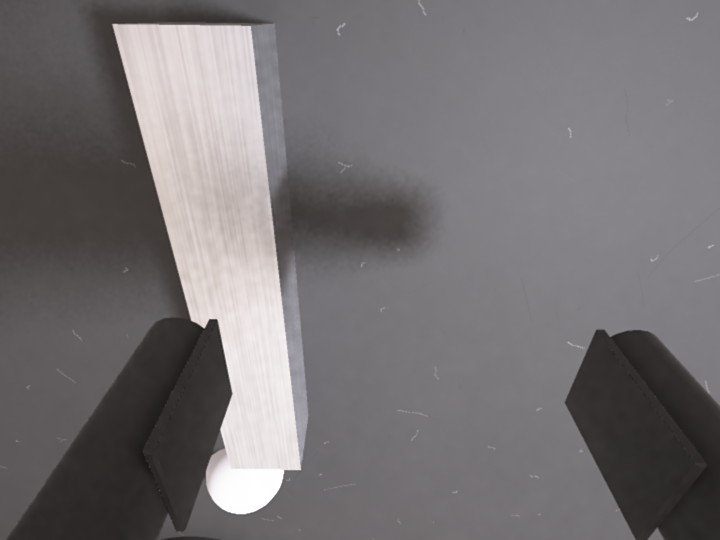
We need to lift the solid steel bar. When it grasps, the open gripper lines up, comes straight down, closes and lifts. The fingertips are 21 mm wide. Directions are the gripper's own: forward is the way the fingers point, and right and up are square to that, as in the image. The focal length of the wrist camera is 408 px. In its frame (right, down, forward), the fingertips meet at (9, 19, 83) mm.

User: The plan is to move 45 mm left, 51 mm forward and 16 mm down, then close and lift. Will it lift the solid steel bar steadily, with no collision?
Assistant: Yes.

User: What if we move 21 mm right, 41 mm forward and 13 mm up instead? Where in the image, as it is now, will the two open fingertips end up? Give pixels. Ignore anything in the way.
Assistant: (340, 219) and (603, 226)

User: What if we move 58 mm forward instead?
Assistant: (277, 231) and (499, 237)

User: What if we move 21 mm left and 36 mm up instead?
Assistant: (58, 186) and (516, 200)

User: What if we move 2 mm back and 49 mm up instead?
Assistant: (168, 102) and (697, 119)
